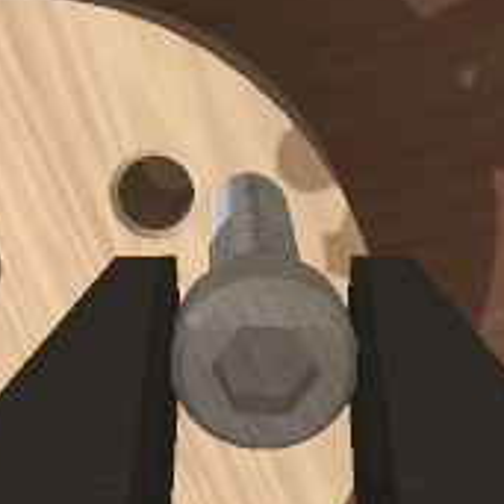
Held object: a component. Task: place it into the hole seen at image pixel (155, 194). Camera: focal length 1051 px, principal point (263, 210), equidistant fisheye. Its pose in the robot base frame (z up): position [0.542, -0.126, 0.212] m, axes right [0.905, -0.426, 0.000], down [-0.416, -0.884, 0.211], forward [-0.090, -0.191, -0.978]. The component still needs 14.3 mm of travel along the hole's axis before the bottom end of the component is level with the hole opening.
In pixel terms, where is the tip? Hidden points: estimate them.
(249, 209)
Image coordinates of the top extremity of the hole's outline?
(154, 156)
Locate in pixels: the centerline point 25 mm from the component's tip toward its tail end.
(254, 258)
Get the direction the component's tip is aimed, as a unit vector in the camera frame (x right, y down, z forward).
[-0.04, -0.26, 0.97]
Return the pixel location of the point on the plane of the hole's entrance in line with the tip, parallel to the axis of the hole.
(250, 191)
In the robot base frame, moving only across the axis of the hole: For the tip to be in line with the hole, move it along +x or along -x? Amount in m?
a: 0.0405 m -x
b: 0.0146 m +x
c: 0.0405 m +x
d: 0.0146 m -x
d
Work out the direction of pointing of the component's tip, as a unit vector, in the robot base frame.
[-0.01, 0.06, -1.00]
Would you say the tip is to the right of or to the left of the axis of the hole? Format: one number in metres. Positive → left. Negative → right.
-0.0159
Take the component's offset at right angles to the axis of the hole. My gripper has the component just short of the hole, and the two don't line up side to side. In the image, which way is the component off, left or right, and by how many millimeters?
Right, 15.9 mm
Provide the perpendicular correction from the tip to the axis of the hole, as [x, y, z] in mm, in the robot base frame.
[-14.6, 6.3, 0.0]
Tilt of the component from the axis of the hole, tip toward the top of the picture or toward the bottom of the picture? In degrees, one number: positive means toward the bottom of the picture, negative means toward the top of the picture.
-3
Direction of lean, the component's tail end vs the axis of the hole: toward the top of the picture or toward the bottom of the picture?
down
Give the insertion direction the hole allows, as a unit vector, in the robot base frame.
[0.00, 0.00, -1.00]
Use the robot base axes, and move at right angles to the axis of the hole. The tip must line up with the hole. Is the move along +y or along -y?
+y
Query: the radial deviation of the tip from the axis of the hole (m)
0.0159
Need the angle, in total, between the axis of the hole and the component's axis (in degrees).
4
